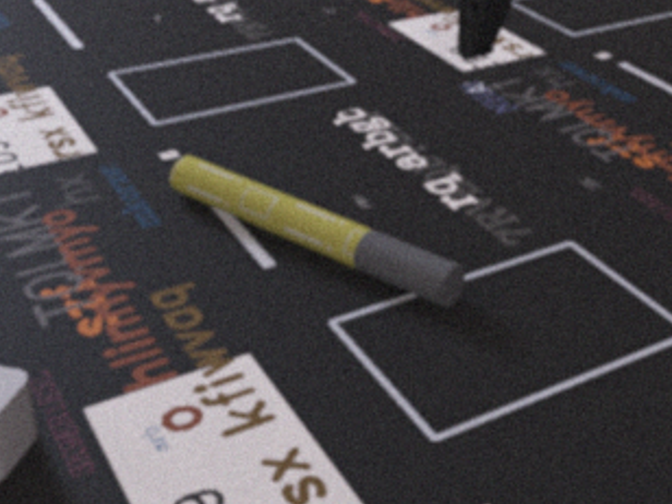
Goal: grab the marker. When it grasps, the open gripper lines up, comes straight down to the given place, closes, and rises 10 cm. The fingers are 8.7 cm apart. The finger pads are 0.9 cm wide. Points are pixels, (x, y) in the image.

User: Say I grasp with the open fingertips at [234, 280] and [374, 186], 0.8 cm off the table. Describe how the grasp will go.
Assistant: It's held firmly, and lifts cleanly.
